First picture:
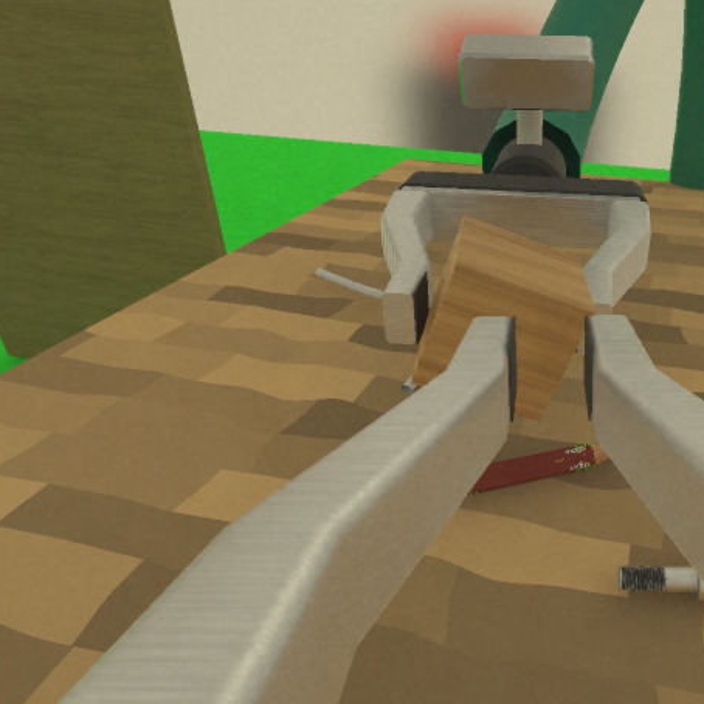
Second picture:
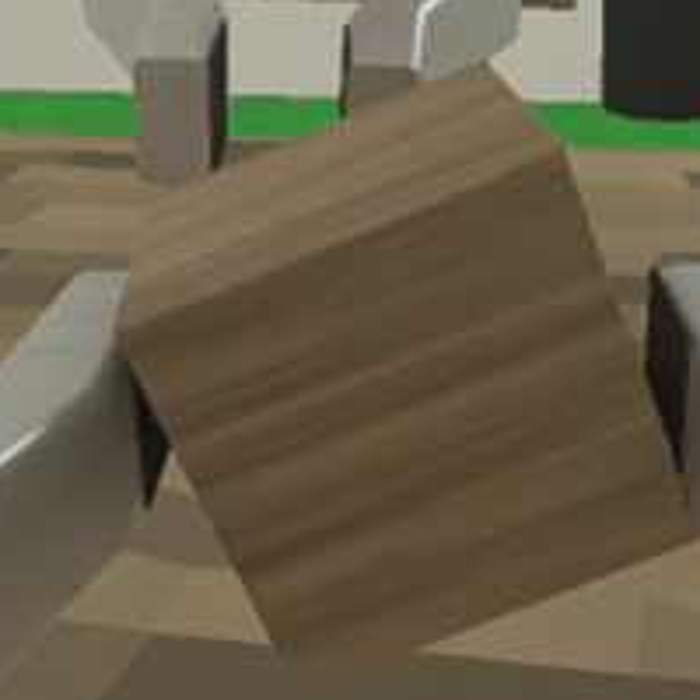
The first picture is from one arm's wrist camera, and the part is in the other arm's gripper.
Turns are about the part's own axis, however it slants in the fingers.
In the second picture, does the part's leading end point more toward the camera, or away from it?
away
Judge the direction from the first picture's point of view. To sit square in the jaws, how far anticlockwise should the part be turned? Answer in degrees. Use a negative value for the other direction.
21
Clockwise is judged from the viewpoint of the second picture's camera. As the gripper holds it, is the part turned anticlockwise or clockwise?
anticlockwise
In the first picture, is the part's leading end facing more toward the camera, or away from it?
toward
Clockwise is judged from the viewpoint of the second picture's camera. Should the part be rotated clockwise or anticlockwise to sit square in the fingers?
clockwise
